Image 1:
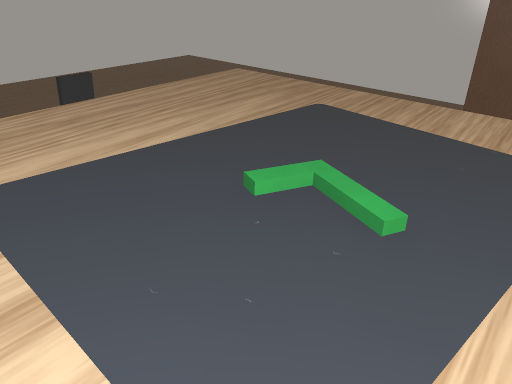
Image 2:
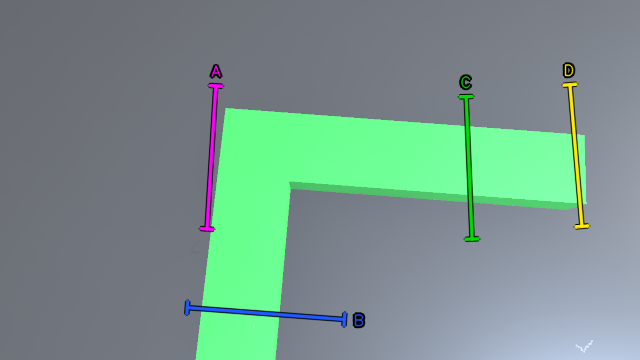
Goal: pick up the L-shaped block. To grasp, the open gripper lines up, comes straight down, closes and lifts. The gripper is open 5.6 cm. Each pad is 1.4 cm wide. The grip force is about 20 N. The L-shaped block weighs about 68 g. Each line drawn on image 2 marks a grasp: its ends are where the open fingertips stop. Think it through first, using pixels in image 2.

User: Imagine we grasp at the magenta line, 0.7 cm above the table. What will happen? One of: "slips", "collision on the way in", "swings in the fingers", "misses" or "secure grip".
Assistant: Open fingertips: (206, 228) and (215, 85)
Way in: a finger hits the L-shaped block at (223, 241).
Answer: collision on the way in
